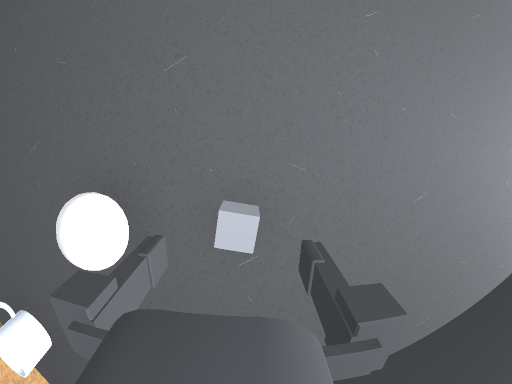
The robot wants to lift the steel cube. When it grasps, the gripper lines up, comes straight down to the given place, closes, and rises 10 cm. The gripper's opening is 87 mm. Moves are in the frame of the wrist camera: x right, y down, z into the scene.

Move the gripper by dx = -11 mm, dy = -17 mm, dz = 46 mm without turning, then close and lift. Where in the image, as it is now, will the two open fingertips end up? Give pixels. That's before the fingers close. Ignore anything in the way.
[172, 217] and [277, 221]

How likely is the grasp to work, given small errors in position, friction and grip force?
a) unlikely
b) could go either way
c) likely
c

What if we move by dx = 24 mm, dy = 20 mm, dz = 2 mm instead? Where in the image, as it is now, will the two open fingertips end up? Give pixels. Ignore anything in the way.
[203, 280] and [332, 281]

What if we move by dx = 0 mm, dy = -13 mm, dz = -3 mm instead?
[164, 232] and [301, 236]

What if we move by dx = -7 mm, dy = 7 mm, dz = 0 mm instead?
[157, 260] and [288, 266]

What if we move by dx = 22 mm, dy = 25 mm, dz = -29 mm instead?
[189, 306] and [342, 306]
